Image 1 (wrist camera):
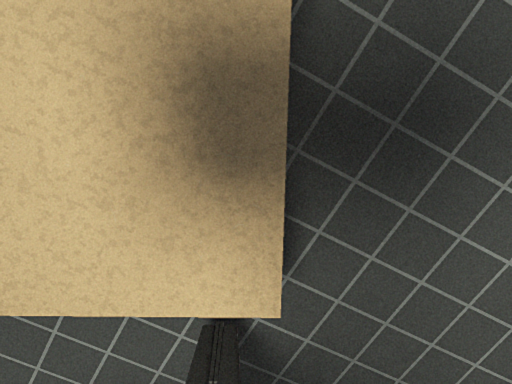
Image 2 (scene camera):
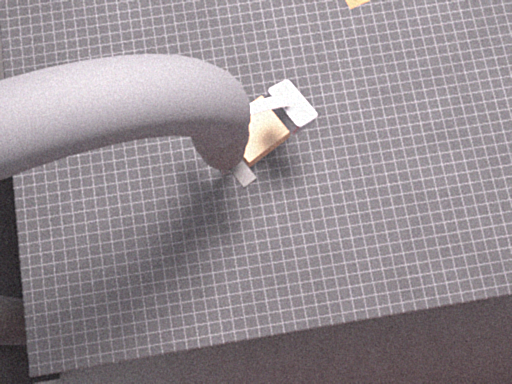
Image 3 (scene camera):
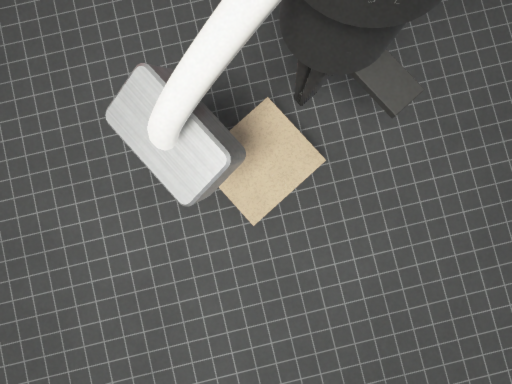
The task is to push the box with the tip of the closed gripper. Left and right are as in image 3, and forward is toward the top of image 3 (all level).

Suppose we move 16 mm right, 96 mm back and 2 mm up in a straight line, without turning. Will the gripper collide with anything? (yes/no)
yes
